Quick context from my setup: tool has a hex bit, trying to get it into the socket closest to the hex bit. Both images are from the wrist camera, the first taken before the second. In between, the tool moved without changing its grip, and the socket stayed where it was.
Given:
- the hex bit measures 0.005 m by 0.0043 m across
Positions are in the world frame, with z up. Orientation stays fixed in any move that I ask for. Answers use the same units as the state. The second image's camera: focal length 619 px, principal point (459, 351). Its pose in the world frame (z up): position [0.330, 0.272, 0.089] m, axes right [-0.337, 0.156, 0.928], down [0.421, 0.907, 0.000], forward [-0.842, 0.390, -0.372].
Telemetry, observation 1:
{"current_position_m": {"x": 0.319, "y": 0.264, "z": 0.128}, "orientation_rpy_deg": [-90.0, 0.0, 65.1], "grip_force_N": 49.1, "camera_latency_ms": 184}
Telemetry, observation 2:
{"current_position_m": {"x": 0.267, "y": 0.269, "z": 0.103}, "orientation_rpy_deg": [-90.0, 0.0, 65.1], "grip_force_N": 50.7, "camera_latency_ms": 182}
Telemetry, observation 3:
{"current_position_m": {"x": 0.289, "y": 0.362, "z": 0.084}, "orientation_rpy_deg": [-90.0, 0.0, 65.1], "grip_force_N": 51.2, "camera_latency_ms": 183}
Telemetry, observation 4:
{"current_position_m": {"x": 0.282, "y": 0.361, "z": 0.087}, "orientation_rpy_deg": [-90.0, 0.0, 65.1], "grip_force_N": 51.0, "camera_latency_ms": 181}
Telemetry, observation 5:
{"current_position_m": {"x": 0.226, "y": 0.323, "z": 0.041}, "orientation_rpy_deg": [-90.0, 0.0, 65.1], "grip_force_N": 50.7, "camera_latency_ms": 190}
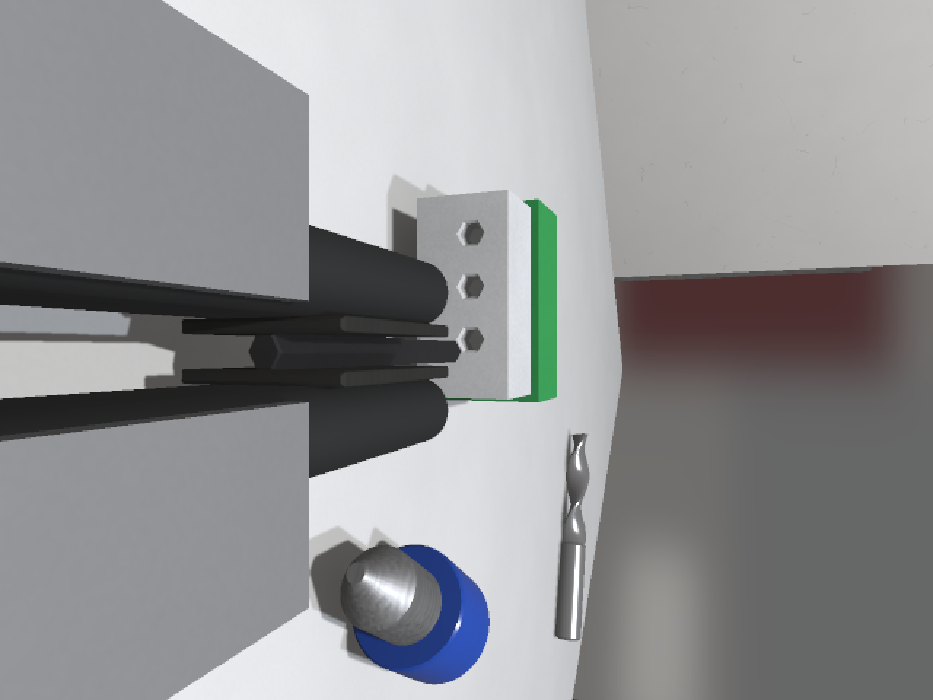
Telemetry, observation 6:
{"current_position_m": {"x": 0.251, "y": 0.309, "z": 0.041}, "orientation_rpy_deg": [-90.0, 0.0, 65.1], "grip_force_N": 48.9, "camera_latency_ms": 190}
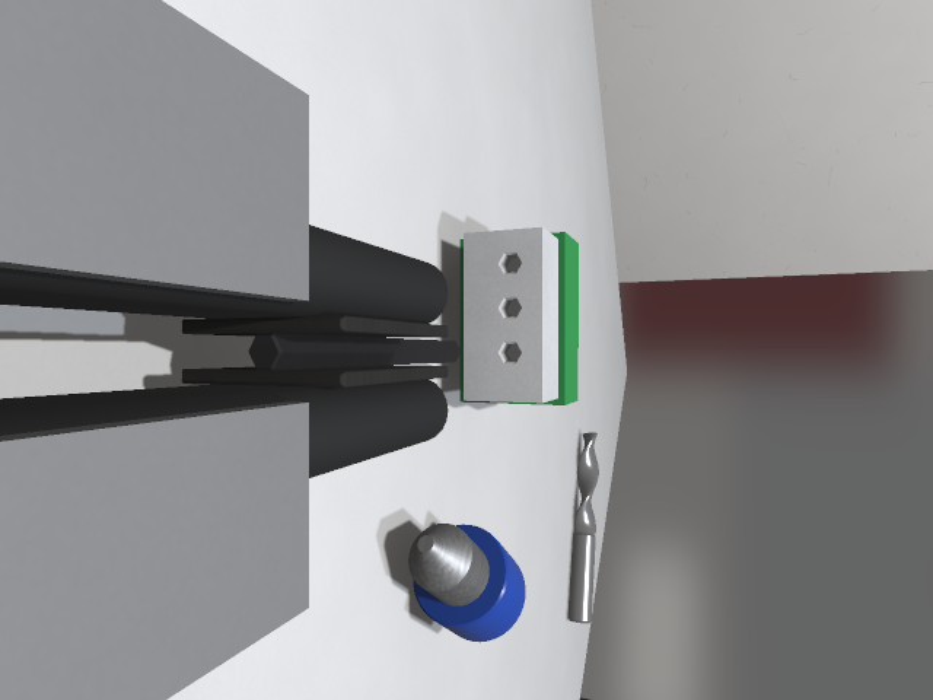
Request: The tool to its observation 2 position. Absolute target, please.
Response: {"x": 0.267, "y": 0.269, "z": 0.103}
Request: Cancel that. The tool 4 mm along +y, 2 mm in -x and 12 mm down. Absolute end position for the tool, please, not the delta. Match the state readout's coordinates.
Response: {"x": 0.249, "y": 0.313, "z": 0.029}
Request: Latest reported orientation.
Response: [-90.0, 0.0, 65.1]
